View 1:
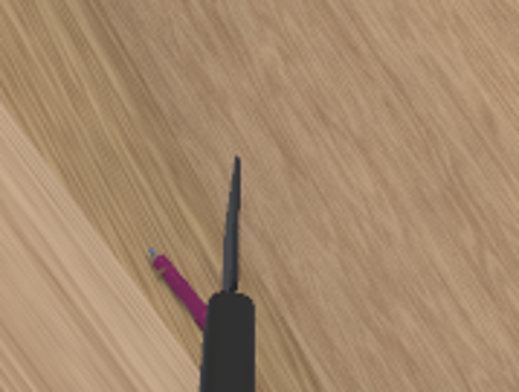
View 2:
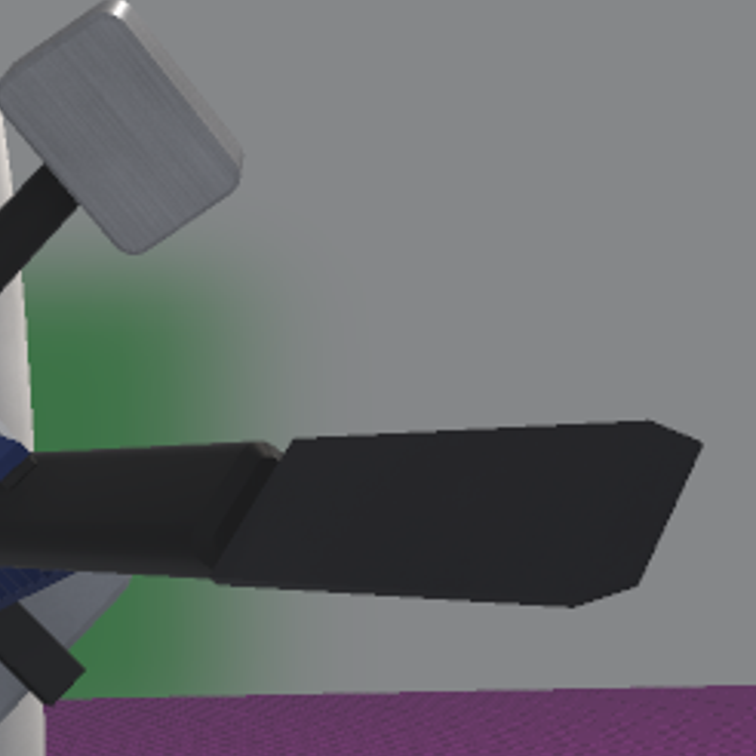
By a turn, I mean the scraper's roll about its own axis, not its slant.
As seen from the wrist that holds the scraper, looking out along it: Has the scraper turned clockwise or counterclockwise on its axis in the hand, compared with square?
Clockwise

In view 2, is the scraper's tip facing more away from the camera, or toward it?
Toward
